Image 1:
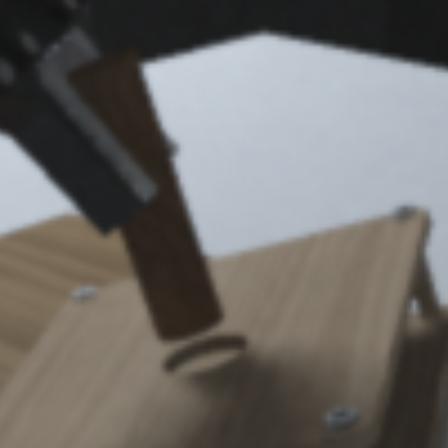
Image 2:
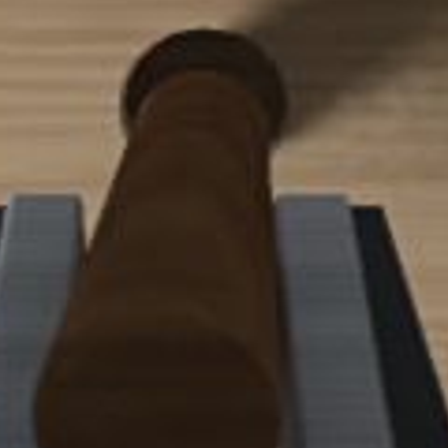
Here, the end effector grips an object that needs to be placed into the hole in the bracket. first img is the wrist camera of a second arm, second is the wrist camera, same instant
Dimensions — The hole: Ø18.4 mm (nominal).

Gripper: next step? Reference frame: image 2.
It's lined up and straight, so push it straight in.
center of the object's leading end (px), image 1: (190, 326)
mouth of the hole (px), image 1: (204, 352)
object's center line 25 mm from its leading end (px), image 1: (153, 216)
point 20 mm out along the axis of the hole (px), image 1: (176, 265)
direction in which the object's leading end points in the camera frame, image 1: [0.36, 0.86, 0.37]
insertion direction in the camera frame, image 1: [0.35, 0.86, 0.37]
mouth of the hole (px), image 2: (203, 109)
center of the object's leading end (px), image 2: (201, 135)
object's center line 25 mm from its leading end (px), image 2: (188, 220)
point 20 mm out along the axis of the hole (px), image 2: (193, 165)
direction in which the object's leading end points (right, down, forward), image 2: [0.07, -0.32, 0.95]
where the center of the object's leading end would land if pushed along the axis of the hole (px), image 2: (204, 119)
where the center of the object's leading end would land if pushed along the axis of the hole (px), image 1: (199, 354)

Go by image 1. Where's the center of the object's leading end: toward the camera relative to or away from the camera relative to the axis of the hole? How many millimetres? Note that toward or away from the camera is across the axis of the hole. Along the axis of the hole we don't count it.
away, 0.3 mm
